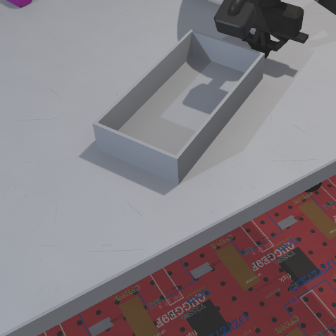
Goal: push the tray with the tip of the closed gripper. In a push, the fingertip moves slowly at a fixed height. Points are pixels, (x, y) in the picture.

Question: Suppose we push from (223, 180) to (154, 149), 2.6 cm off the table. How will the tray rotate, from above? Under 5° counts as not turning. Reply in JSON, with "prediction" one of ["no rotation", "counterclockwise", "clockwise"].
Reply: {"prediction": "clockwise"}
